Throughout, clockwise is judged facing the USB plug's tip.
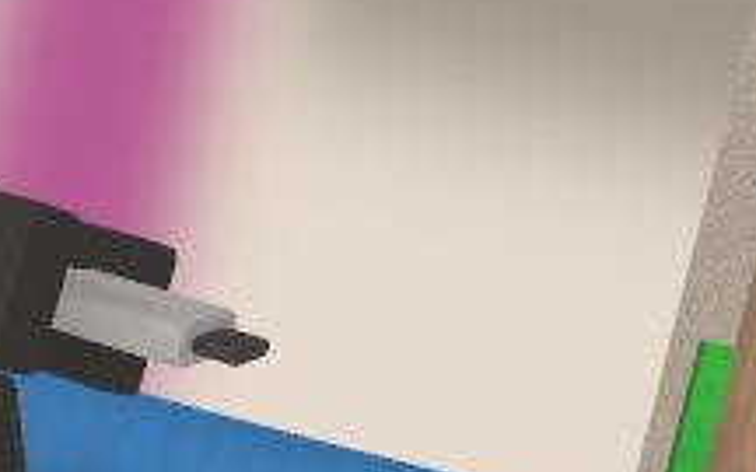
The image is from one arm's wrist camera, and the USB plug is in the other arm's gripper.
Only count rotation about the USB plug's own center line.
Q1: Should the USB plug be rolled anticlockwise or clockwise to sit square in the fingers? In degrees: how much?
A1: clockwise, 20°
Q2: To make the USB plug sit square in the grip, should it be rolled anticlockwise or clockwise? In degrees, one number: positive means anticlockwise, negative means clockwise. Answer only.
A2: -20
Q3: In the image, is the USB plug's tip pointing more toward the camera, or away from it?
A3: toward
